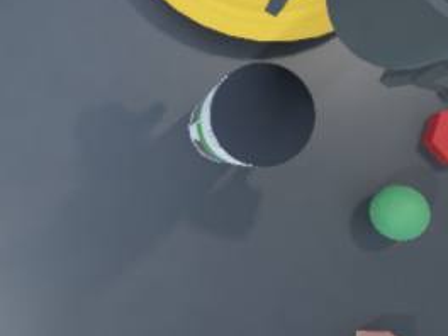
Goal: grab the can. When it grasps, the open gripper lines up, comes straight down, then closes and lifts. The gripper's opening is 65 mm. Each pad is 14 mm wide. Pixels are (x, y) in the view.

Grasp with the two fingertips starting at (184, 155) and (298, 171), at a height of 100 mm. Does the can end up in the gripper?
No
